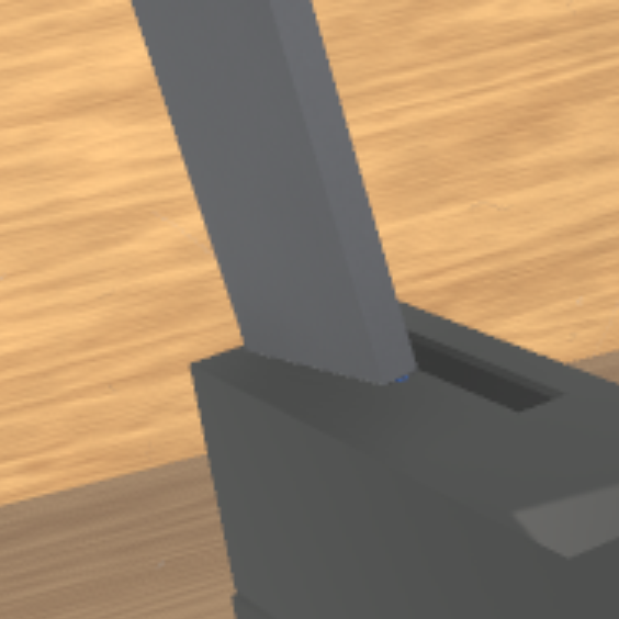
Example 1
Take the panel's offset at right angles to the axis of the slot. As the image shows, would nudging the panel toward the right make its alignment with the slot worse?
No

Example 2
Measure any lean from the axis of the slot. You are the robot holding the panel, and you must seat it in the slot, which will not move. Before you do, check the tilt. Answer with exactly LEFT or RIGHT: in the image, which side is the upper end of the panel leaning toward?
LEFT

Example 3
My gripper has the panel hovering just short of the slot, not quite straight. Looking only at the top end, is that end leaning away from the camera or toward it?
Away from the camera.

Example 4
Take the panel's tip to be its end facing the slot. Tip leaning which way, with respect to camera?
Toward the camera.

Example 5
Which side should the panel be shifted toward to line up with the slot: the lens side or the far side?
the far side

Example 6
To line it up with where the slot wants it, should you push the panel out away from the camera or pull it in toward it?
Push out
